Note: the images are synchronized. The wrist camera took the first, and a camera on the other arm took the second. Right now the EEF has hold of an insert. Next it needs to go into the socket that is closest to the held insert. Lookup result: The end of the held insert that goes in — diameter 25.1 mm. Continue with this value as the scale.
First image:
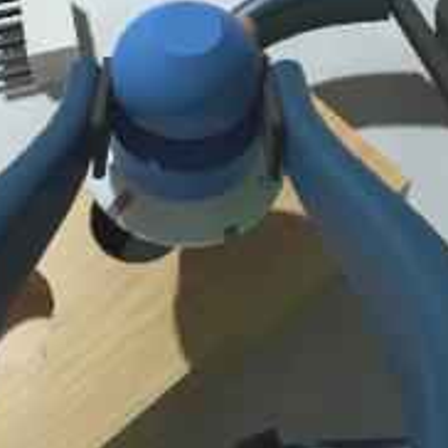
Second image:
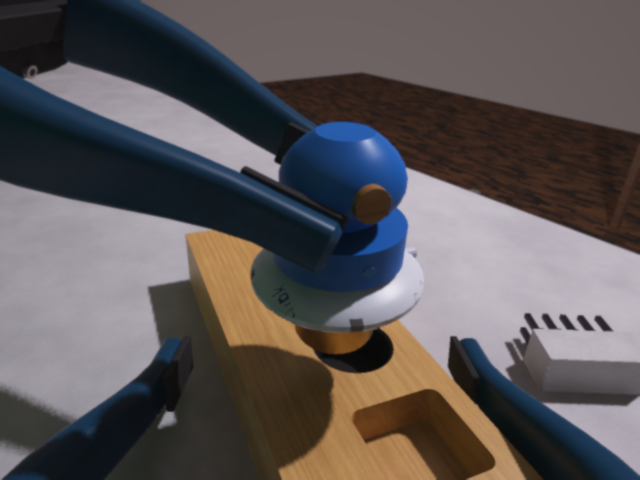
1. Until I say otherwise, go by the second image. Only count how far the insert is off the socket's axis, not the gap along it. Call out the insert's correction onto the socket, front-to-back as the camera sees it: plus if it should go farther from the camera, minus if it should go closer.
+12.7 mm
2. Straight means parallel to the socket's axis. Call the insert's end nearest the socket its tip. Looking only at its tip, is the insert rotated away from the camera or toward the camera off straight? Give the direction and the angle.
Away from the camera, 3°
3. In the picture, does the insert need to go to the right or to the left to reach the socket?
It needs to go to the right.
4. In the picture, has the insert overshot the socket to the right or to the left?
It has overshot to the left.
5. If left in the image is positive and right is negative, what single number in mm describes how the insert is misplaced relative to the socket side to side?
+6.9 mm
